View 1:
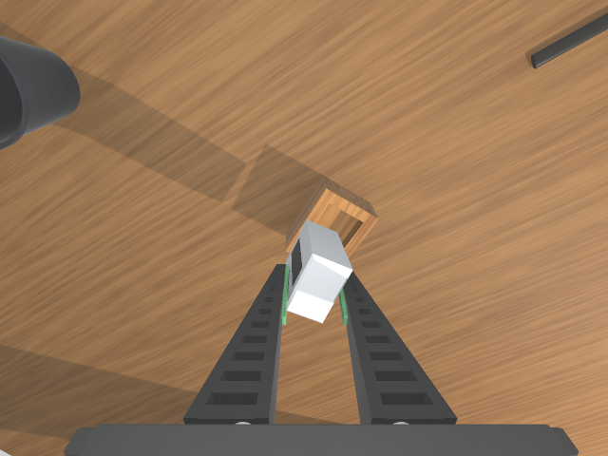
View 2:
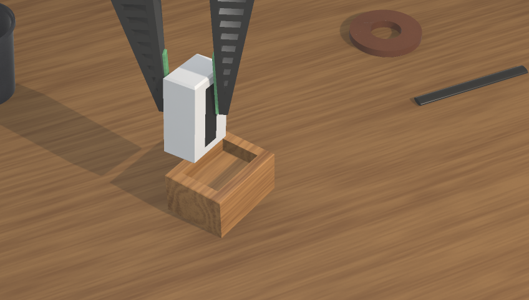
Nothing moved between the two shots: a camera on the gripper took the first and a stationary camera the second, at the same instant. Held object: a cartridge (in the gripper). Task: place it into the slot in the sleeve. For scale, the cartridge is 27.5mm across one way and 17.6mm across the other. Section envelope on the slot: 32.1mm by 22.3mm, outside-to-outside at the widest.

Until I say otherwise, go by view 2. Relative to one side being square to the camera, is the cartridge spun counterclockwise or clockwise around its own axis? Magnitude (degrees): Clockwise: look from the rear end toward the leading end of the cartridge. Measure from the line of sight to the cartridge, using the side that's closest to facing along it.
33.6° clockwise
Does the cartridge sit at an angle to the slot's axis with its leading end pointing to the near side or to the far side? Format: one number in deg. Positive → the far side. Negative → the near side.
-5.7
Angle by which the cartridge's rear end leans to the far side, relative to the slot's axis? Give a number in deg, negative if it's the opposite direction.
5.7
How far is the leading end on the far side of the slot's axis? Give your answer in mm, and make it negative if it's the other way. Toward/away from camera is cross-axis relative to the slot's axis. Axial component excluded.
1.4
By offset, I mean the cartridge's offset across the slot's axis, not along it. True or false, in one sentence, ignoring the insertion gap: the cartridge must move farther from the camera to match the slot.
False, it must not move farther from the camera.
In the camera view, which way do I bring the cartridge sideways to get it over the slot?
To the right
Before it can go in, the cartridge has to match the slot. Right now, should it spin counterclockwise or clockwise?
clockwise
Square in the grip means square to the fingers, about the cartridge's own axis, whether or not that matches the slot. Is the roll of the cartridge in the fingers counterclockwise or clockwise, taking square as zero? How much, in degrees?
24.9° clockwise
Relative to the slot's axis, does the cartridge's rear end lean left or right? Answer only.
right
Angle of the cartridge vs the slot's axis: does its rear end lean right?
yes
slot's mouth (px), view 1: (330, 235)
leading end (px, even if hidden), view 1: (310, 247)
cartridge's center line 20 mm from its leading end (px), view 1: (313, 265)
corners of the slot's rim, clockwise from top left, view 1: (329, 203), (363, 222), (331, 264), (299, 248)
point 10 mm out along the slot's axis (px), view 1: (332, 244)
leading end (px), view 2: (195, 145)
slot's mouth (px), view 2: (220, 164)
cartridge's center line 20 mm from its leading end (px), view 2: (195, 110)
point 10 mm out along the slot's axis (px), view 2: (219, 148)
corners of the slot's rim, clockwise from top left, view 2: (182, 173), (222, 138), (257, 155), (217, 191)
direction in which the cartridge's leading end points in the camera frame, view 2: [-0.04, 0.82, 0.58]
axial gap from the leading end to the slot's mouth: 12.1 mm
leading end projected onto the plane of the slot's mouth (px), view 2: (196, 163)
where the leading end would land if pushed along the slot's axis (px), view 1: (309, 236)
